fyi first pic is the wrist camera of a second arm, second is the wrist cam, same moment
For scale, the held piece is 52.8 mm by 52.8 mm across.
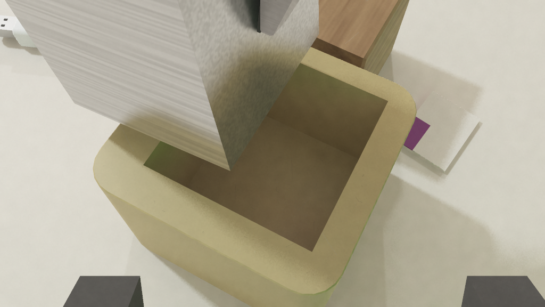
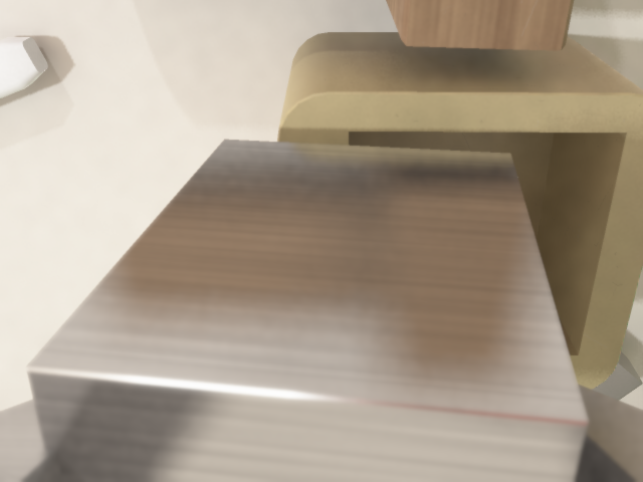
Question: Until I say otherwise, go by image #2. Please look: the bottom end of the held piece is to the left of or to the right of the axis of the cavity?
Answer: left

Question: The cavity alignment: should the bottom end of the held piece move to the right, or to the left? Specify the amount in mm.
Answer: 24 mm right

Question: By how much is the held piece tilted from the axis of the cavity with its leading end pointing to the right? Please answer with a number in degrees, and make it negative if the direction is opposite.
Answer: +7

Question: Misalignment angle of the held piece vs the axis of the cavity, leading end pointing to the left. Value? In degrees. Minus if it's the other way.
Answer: -7

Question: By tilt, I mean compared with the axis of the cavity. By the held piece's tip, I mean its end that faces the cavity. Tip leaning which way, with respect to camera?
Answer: Away from the camera.

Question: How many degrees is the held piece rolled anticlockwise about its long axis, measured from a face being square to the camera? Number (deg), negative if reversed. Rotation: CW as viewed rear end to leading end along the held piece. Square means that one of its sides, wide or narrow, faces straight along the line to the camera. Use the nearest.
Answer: +8

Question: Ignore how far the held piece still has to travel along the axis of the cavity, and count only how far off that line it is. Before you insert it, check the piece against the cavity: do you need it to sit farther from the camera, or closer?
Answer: Farther

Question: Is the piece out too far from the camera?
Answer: No
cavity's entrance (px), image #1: [270, 131]
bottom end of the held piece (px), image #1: [199, 68]
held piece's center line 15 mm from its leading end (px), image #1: [188, 31]
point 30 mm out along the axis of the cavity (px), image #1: [271, 73]
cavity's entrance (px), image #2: [473, 252]
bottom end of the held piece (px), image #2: [360, 271]
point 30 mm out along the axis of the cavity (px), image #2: [502, 333]
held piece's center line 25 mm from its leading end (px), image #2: [345, 341]
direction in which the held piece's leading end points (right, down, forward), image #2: [0.15, -0.44, 0.89]
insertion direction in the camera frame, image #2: [0.01, -0.47, 0.88]
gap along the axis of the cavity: 13 mm
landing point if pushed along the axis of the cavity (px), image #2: [358, 241]
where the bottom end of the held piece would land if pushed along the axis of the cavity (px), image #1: [204, 92]
